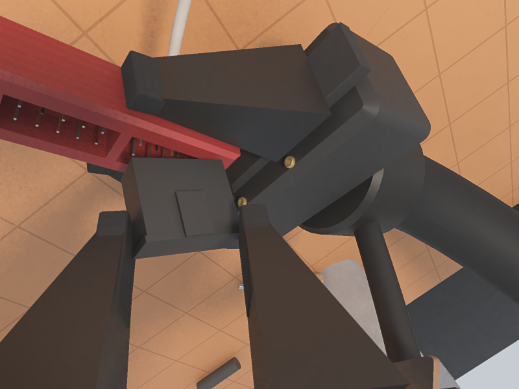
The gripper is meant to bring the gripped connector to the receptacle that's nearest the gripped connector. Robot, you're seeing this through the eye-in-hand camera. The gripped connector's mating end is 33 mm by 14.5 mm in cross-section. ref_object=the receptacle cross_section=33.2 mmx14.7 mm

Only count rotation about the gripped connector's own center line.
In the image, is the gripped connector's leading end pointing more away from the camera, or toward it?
away

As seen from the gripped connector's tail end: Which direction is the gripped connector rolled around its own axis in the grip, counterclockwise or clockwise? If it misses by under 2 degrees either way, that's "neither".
clockwise

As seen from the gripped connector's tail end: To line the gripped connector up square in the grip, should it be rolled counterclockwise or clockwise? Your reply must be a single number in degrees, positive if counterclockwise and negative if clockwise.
25
